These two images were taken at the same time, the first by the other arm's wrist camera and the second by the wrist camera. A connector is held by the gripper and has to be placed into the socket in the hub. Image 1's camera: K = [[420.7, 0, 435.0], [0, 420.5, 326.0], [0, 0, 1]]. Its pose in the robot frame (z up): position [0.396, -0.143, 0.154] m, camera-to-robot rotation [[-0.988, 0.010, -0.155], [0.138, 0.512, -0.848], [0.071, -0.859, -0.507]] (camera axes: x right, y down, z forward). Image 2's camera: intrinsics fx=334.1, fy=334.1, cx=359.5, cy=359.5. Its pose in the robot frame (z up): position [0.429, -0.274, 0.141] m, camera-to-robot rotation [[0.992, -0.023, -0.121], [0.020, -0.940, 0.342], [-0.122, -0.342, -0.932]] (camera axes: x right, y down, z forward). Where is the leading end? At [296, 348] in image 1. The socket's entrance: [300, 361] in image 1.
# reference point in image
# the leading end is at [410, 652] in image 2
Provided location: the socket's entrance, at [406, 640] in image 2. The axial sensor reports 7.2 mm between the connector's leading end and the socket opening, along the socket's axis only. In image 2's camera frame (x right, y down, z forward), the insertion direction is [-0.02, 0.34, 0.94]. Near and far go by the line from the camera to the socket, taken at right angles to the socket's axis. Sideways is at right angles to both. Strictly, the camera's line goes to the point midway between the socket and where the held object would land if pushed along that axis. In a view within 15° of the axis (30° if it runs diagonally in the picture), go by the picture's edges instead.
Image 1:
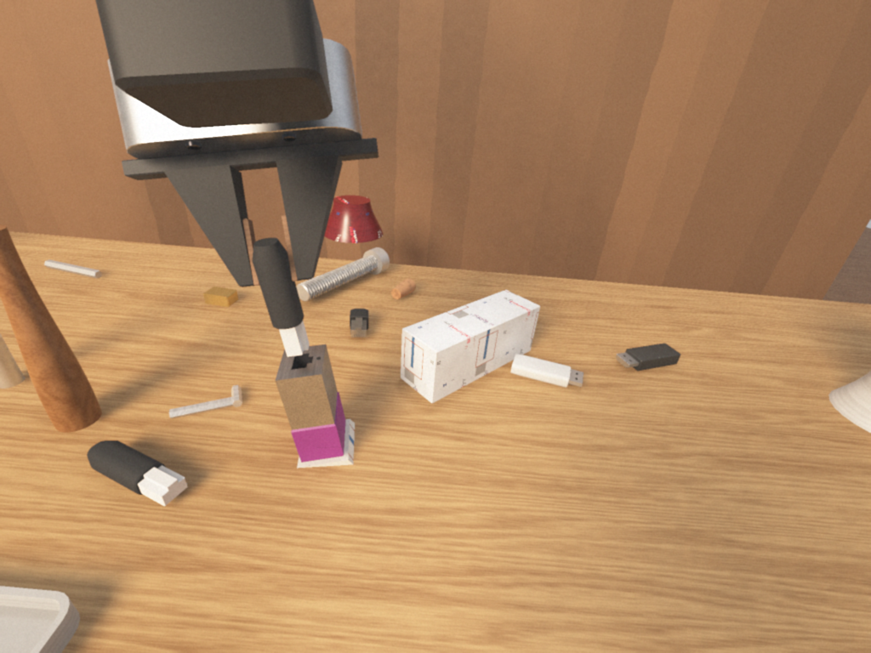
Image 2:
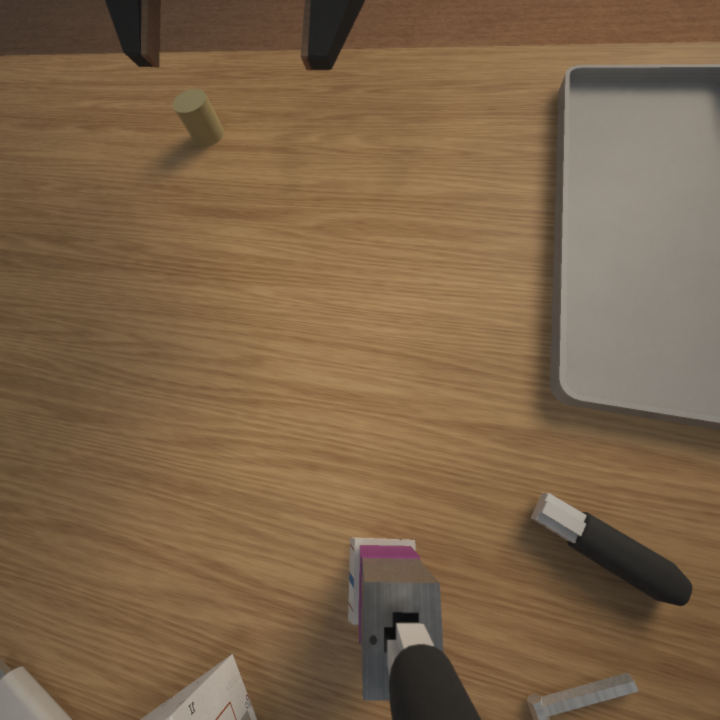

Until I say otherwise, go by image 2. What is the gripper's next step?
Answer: It's lined up and straight, so push it straight in.
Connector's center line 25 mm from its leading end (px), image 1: [283, 301]
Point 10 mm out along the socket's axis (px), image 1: [295, 343]
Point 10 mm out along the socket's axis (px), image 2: [412, 659]
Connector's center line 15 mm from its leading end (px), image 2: [422, 689]
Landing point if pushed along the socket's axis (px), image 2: [406, 639]
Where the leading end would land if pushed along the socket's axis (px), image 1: [300, 361]
